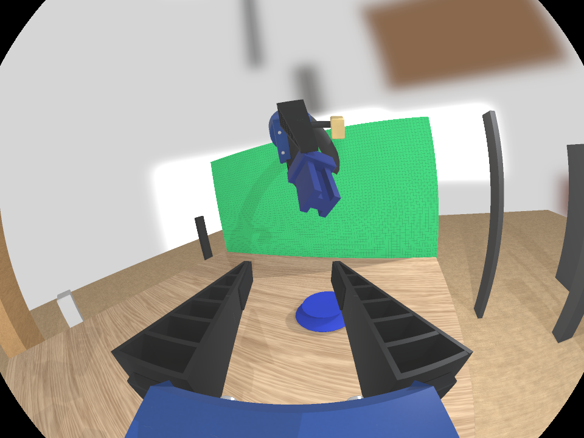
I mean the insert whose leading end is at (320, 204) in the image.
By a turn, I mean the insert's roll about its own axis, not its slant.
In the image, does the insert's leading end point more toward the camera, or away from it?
toward
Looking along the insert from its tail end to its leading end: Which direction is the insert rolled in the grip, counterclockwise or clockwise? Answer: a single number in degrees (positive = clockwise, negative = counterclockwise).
-32
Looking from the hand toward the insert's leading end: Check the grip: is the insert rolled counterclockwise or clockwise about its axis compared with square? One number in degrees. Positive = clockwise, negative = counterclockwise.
-32
